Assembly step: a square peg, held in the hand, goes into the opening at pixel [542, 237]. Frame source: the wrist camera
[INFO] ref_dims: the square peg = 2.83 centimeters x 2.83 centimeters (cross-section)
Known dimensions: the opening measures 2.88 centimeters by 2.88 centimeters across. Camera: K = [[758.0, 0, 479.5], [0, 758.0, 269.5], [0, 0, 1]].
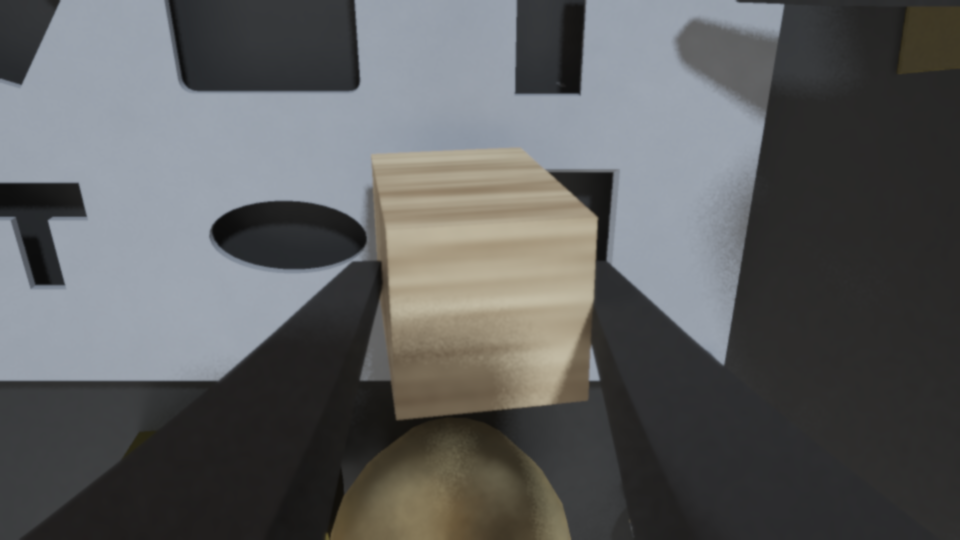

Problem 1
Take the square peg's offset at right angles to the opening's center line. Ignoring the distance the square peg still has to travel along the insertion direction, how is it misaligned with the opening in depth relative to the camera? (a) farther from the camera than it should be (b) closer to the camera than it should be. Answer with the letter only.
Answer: b
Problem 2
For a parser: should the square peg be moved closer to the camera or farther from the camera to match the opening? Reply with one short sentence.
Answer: It should be moved farther from the camera.
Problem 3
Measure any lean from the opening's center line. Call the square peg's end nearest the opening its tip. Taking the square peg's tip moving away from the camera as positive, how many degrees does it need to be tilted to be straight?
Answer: -4.3°
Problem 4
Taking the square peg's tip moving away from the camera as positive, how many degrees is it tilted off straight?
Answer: 4.3°
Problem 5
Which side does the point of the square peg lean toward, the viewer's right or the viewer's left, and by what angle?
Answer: The viewer's left, 10.4°
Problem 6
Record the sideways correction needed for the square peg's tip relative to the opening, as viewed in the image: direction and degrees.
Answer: Right, 10.4°
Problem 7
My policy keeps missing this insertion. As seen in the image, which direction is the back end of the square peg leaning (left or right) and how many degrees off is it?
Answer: Right, 10.4 degrees
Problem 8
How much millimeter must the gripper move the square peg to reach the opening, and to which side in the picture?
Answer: 19 mm to the right
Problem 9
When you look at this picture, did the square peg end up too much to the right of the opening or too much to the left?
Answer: left
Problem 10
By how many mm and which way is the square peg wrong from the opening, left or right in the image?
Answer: 19 mm left
